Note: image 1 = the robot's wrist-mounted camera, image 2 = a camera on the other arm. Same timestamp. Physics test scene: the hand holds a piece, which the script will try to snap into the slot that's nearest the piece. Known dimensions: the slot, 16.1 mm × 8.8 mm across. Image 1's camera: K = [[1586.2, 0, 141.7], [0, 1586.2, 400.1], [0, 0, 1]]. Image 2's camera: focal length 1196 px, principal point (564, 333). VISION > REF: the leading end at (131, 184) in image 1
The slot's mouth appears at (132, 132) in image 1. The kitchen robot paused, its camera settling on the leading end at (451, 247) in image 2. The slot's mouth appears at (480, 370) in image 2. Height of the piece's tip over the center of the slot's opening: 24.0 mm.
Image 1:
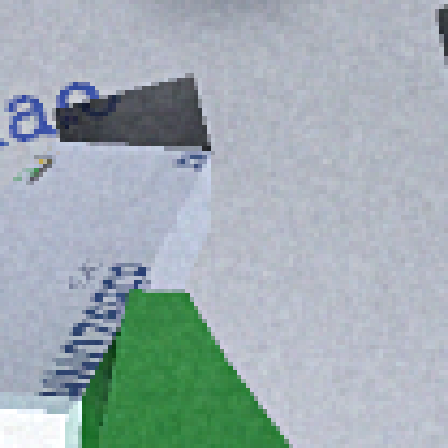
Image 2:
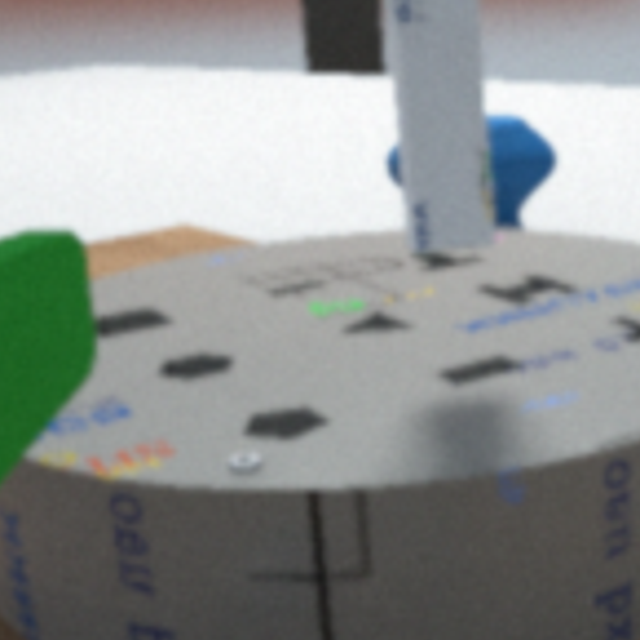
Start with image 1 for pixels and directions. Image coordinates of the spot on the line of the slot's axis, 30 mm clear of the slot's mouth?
(81, 165)
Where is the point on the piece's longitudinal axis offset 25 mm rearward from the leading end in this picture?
(84, 253)
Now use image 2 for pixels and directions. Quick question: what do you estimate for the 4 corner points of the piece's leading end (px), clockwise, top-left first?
(411, 249), (480, 241), (491, 245), (420, 254)
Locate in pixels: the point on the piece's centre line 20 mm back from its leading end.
(442, 139)
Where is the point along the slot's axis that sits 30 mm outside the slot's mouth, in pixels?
(472, 216)
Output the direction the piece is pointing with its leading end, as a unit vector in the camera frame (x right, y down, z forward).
[0.06, 0.97, 0.23]
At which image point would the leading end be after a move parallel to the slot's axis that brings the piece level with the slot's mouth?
(457, 369)
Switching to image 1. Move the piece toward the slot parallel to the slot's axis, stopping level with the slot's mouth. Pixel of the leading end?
(165, 155)
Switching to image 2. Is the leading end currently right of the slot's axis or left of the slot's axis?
left
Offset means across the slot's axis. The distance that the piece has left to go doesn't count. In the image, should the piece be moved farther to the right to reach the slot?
Yes
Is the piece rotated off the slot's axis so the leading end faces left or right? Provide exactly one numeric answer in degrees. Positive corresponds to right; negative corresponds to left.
1.6
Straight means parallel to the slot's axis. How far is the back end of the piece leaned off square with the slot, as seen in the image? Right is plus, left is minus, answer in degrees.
-1.6°
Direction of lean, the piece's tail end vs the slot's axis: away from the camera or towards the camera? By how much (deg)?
4.9° away
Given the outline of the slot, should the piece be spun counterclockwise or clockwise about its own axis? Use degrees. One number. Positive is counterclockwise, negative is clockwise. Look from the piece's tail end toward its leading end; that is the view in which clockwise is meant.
16.4
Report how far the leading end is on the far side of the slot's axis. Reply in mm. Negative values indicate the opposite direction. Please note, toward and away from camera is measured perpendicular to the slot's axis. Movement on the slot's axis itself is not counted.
1.2
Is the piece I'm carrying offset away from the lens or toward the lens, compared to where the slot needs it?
It's offset away from the lens.
